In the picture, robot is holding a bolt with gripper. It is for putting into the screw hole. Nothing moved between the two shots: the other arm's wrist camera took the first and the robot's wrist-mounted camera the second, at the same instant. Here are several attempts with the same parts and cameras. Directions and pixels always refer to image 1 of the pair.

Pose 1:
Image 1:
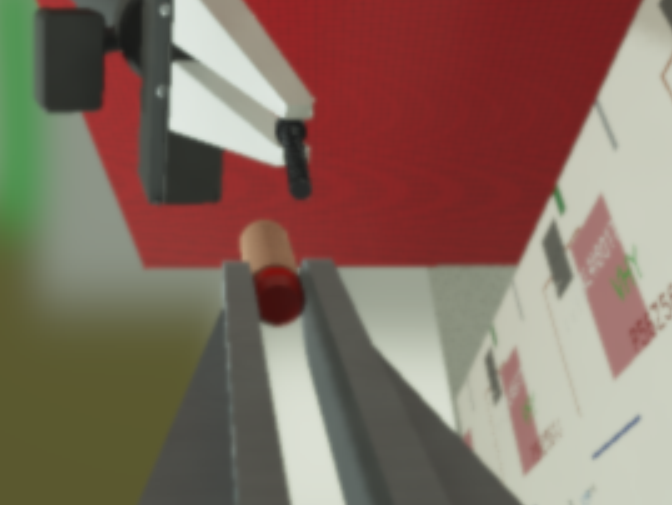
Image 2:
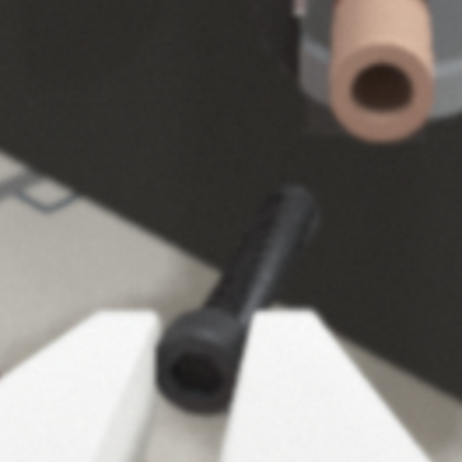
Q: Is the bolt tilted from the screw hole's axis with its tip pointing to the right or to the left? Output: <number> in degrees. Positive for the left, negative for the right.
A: 6

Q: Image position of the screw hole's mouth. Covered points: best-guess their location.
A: (264, 242)

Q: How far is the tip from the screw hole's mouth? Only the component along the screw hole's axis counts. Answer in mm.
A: 8.6 mm

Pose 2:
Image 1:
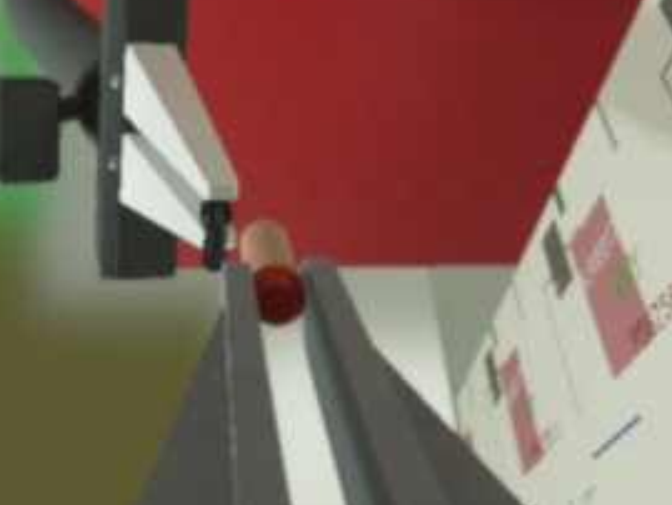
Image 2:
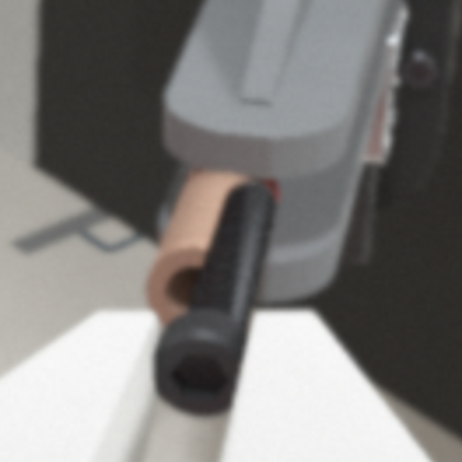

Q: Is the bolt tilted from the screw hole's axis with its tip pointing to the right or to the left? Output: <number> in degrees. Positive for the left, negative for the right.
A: 2

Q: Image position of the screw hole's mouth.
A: (264, 242)

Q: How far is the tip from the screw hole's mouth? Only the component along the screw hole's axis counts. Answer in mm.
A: 1.7 mm
